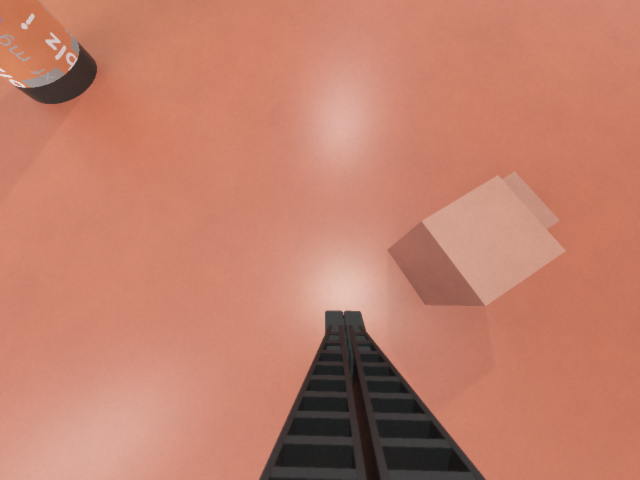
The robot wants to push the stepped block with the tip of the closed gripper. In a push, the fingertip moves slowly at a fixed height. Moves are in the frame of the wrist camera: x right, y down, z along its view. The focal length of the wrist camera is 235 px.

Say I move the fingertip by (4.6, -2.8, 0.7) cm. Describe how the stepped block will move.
It slides along with almost no turn.

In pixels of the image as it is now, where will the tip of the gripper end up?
(423, 266)

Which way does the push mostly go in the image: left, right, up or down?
right

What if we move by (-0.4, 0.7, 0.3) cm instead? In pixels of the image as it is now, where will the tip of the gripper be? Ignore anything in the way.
(334, 332)

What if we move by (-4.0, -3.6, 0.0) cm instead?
(266, 252)

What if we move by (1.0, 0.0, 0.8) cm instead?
(358, 316)
